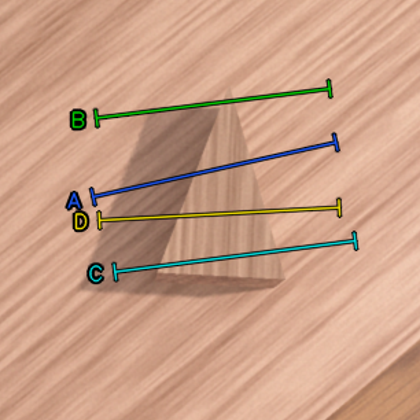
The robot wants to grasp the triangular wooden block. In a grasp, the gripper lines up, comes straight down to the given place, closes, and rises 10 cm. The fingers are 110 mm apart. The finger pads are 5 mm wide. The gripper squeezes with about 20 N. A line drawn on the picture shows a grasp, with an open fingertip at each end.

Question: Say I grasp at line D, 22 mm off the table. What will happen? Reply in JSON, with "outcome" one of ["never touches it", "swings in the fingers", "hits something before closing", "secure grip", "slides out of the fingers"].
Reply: {"outcome": "secure grip"}
